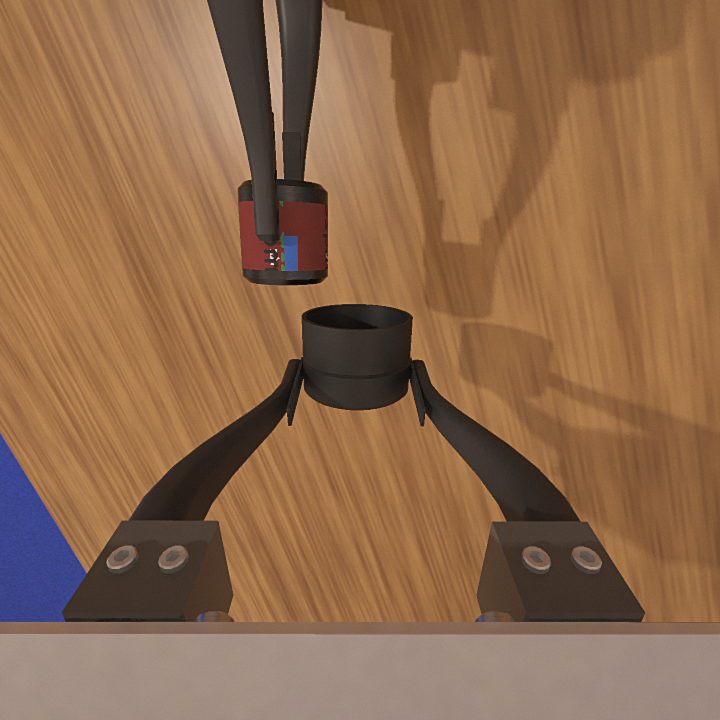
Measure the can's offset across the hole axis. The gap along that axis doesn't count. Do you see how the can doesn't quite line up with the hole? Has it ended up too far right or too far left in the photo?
It's ended up too far left.
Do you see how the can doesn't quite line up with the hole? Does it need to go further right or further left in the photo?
It needs to go further right.
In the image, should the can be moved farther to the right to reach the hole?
Yes
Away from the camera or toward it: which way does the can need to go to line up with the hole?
toward
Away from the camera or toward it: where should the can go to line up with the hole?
Toward it
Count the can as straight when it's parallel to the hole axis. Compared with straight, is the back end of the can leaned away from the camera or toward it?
Away from the camera
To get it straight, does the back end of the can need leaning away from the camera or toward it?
Toward the camera
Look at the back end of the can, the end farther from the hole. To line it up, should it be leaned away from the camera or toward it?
Toward it
